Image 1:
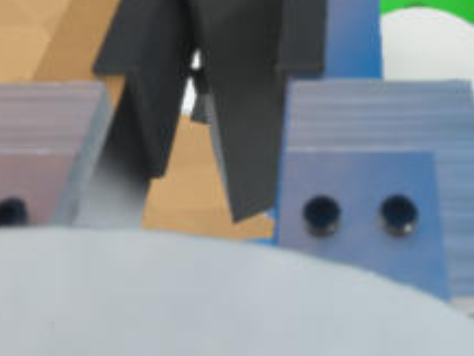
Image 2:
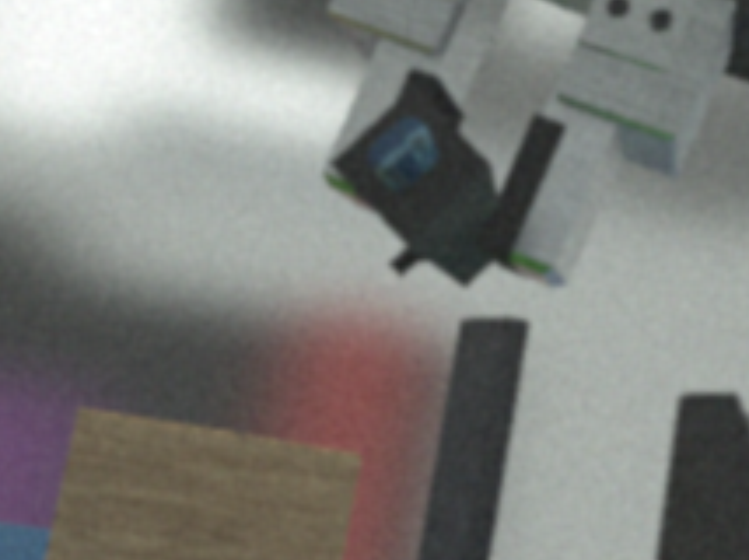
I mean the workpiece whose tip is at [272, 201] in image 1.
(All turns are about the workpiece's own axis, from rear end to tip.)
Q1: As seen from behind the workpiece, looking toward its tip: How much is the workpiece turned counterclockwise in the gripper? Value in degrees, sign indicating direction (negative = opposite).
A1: 22.8
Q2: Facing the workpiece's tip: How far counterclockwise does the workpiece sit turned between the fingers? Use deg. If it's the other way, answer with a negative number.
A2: -22.8
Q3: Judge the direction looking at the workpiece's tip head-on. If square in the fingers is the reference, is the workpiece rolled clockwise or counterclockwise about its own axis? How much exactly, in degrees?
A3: clockwise, 22.8 degrees
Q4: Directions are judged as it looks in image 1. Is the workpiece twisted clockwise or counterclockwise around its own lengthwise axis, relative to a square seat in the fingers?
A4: counterclockwise
